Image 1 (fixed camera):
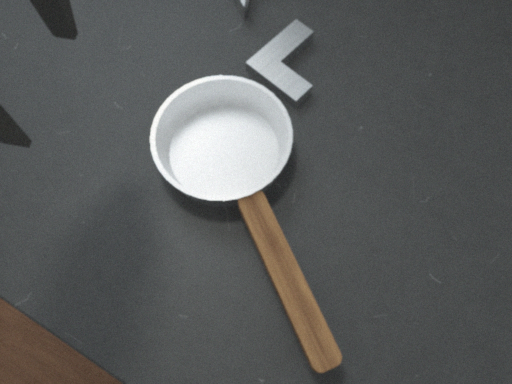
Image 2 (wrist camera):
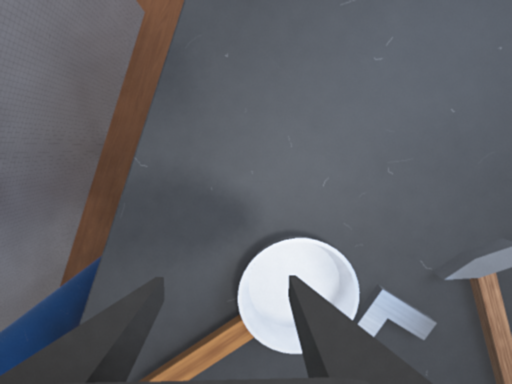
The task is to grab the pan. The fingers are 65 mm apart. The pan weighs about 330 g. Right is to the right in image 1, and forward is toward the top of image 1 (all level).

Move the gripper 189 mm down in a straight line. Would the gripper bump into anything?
Yes
